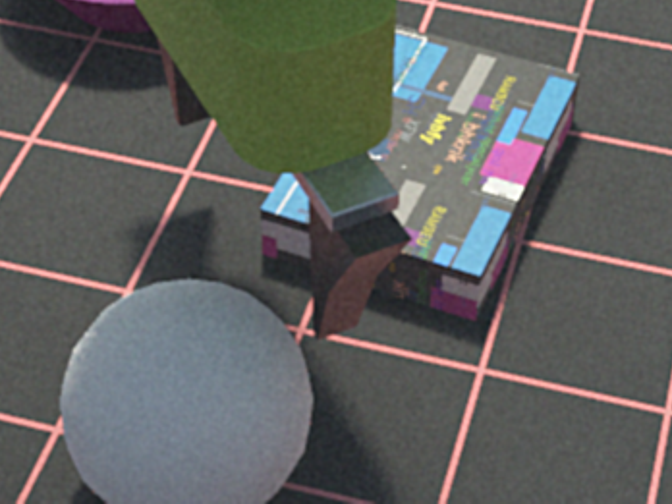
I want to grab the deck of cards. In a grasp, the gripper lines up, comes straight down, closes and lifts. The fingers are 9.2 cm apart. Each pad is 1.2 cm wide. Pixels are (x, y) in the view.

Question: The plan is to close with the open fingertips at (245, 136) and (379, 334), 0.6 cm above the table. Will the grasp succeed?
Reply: No.
